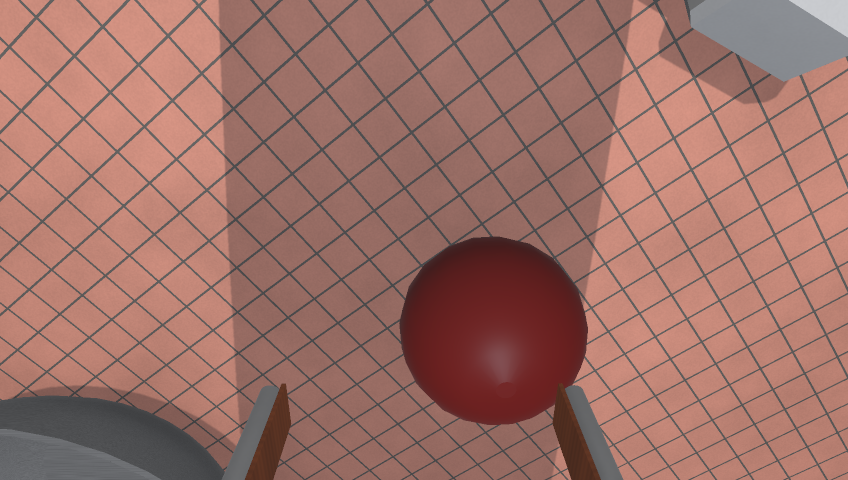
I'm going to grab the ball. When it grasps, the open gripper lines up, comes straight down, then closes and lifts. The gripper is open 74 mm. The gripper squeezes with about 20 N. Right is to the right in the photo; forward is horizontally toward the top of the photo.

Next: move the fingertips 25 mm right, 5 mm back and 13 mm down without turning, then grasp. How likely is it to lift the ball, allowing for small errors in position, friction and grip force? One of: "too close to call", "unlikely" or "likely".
unlikely
